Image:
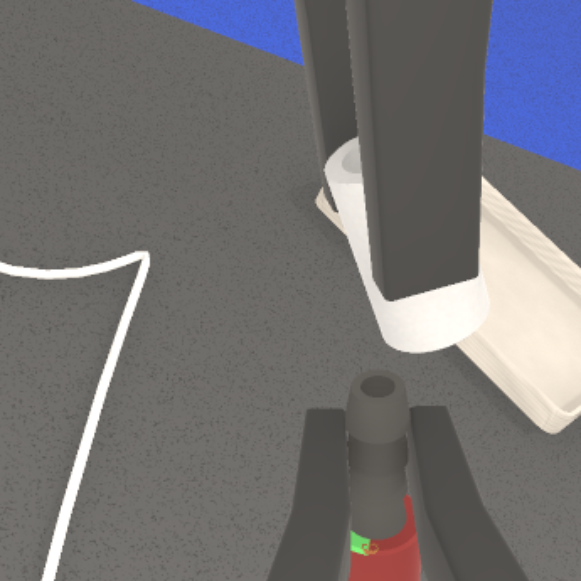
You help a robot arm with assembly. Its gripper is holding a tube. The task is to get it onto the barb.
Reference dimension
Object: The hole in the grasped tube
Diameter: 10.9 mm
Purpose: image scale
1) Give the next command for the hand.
Swing the tube's rear end 17 deg to the right, pivoting on its leading end. Shift the tube 8 mm to the left. Then guide it straight on.
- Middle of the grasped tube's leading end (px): (435, 319)
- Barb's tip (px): (377, 386)
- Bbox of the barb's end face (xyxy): [350, 369, 405, 404]
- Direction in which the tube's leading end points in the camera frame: [0.33, 0.68, 0.65]
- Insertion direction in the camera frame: [0.04, 0.69, 0.72]
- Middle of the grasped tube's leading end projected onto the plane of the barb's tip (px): (431, 387)
